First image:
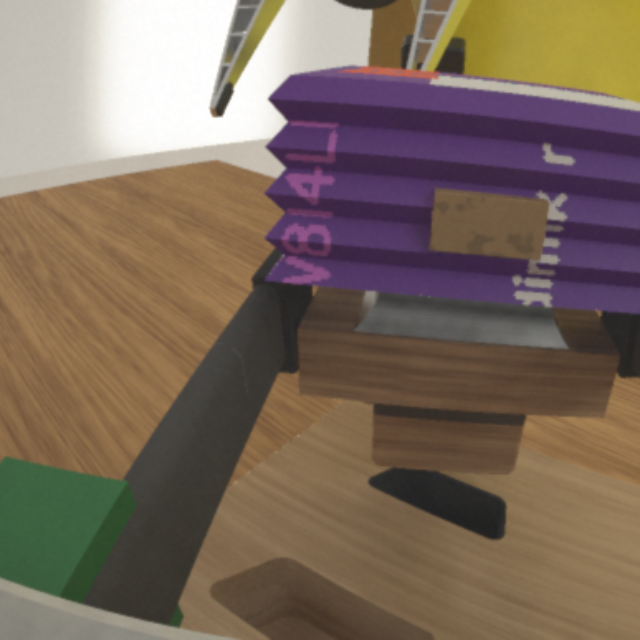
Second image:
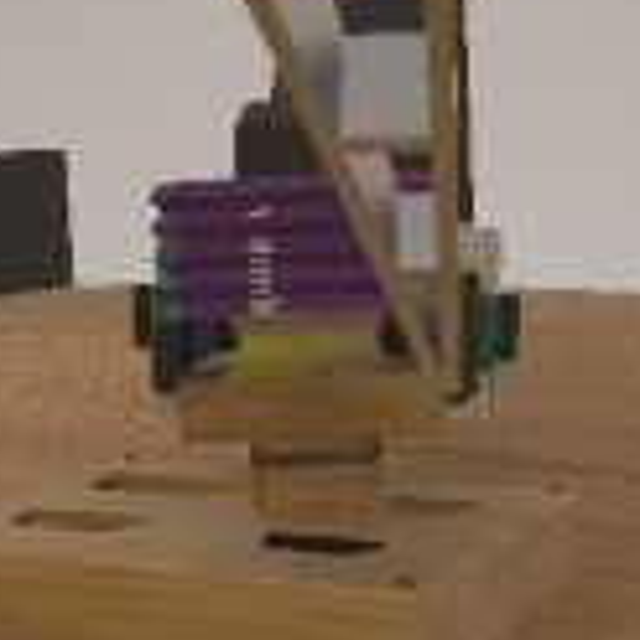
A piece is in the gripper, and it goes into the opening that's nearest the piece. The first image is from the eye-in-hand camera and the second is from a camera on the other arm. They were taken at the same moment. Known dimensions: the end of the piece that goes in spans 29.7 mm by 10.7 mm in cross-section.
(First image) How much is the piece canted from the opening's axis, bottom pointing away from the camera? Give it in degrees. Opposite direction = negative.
0
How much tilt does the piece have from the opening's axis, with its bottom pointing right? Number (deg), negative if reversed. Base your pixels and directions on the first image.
0
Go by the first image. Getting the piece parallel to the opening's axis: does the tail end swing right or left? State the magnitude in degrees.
0 degrees
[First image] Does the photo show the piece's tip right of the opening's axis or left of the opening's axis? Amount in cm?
Left, 0.13 cm
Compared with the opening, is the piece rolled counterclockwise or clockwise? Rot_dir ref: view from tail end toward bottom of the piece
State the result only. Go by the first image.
Counterclockwise
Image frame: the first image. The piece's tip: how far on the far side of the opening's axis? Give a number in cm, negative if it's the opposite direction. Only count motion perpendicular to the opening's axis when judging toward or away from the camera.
0.47
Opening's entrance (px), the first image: [443, 495]
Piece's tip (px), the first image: [442, 455]
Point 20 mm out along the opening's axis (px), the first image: [453, 422]
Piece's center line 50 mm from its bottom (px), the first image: [470, 231]
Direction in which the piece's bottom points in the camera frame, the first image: [-0.10, 0.93, 0.34]
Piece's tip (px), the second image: [318, 518]
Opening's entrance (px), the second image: [316, 544]
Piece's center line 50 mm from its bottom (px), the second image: [308, 295]
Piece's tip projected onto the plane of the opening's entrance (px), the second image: [319, 549]
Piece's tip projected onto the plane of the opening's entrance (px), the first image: [439, 480]
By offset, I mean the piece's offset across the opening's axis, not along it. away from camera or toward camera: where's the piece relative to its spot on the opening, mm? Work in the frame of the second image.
toward camera, 4.8 mm
